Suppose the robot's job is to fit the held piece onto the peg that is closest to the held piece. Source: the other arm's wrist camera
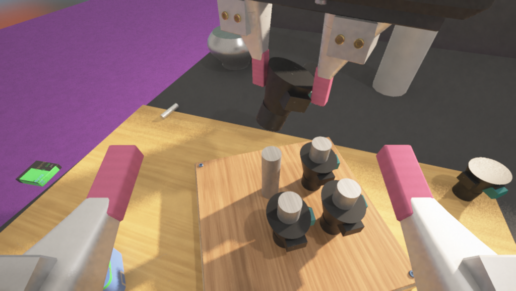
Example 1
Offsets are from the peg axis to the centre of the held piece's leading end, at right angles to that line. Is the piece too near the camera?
No
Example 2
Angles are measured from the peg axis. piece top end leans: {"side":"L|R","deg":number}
{"side":"R","deg":20}
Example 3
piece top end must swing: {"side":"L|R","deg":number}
{"side":"L","deg":20}
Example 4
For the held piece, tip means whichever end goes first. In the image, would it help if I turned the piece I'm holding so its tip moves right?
Yes
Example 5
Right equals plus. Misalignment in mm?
-2.7 mm
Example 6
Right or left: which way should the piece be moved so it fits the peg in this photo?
right
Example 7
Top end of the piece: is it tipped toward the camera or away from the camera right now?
away
